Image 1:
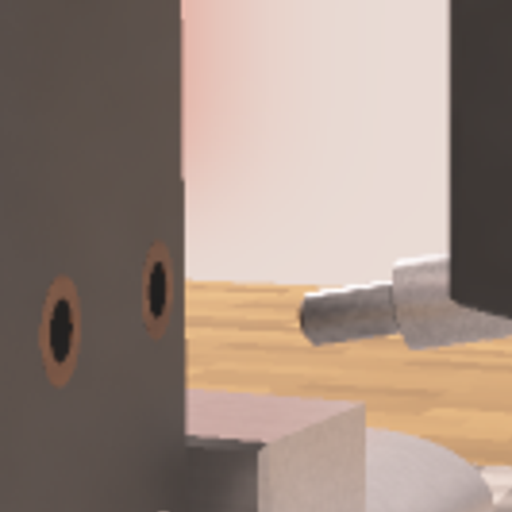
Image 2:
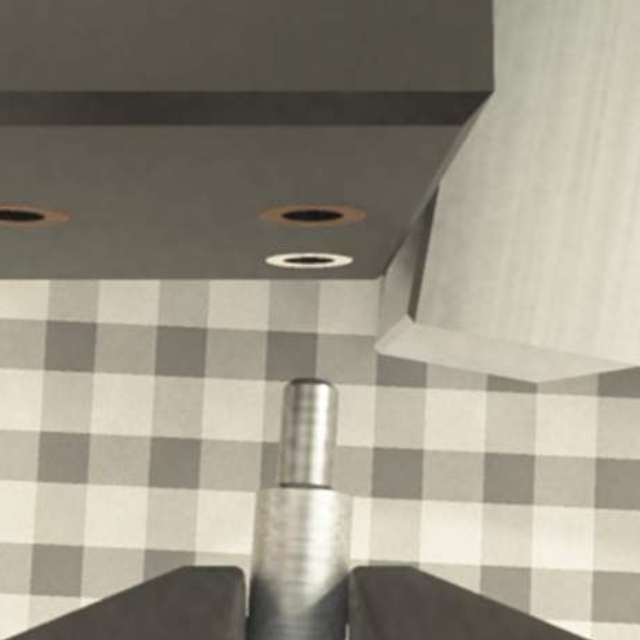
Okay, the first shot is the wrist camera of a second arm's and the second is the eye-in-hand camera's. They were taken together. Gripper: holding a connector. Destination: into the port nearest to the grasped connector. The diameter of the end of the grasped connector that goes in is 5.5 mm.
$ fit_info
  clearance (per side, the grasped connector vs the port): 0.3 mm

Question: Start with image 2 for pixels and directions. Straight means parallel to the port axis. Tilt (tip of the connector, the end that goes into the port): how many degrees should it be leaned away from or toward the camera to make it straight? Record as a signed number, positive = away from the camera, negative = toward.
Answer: -11°

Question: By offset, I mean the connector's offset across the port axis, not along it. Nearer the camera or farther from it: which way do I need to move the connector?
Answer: Nearer the camera.

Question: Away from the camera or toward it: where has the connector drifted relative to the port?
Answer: Away from it

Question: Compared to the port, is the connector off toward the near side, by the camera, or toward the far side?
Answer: Toward the far side, 2.7 mm.

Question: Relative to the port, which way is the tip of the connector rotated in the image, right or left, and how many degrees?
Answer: Right, 3 degrees

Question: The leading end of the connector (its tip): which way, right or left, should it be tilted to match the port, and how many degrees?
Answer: Left, 3°

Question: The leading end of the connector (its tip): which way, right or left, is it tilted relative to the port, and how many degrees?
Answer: Right, 3°
